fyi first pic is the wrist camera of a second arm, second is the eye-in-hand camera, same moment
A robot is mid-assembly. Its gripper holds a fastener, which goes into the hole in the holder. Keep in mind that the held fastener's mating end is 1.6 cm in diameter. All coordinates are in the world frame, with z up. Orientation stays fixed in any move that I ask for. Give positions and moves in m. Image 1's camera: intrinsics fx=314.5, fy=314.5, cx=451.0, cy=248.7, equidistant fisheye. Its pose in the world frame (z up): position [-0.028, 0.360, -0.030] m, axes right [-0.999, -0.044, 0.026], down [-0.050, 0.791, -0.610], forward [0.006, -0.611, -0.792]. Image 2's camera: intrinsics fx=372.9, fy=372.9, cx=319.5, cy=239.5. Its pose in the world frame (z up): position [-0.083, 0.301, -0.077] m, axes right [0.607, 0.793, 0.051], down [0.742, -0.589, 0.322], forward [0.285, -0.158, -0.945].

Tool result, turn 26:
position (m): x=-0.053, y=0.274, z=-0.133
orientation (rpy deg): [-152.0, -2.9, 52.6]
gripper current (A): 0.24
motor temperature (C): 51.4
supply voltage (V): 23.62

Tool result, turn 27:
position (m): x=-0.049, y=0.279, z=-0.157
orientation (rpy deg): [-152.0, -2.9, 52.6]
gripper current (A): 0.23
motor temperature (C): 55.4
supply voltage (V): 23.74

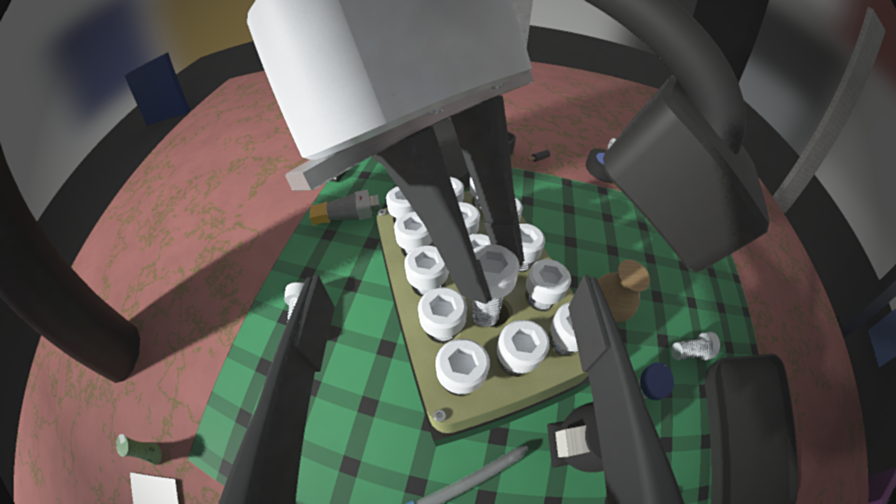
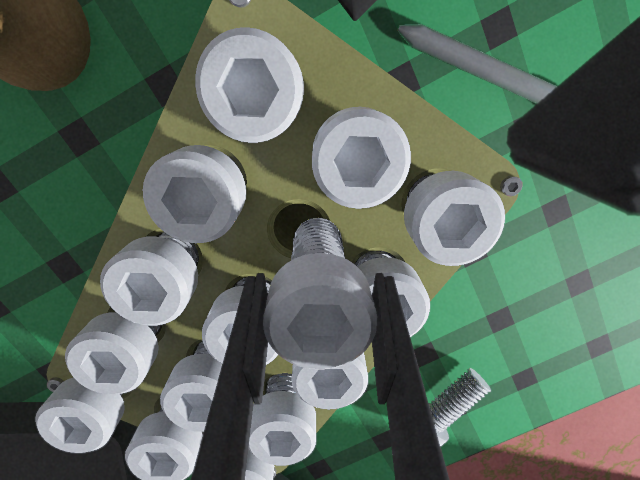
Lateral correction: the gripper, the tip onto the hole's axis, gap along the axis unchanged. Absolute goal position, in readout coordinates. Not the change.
x=-0.055, y=0.276, z=-0.157

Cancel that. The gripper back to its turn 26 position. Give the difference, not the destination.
x=-0.004, y=-0.005, z=0.024

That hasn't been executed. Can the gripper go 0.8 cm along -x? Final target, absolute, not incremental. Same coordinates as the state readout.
x=-0.057, y=0.279, z=-0.157

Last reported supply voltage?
23.74 V
